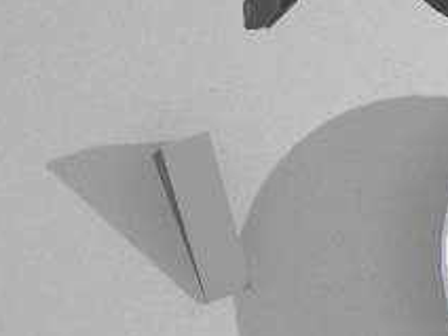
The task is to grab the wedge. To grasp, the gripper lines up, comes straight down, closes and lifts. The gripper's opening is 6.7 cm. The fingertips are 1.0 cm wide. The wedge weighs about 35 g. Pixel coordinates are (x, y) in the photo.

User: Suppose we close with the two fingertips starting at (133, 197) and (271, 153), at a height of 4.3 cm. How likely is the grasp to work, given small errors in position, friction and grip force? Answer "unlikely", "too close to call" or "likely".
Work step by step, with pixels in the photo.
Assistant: Way in: clear.
Between the pads: nothing. They close 1.1 cm short of it.
Answer: unlikely
